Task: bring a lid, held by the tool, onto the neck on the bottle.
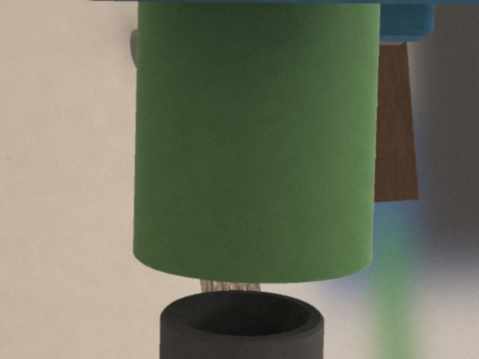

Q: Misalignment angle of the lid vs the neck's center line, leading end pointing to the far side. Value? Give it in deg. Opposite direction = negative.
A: -2
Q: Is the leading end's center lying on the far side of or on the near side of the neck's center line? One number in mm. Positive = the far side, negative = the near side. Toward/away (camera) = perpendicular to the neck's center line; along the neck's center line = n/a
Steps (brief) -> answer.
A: Leading end at [251, 256], neck at [242, 312]
Gap along the axis ≈ 3.6 mm
Pushed straight on, it lands at [250, 306]
Its miss has a component of 6.7 px to the far side
Scale that way ≈ 4.46 px/mm
Offset = 6.7 / 4.46 = 1.5 mm
Answer: 1.5
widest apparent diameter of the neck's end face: 164 px
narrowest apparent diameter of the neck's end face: 53 px
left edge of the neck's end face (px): [160, 310]
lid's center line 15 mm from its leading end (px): [257, 44]
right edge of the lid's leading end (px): [369, 259]
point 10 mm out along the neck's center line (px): [245, 169]
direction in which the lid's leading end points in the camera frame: [-0.03, 1.00, 0.04]
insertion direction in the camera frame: [-0.02, 1.00, 0.07]
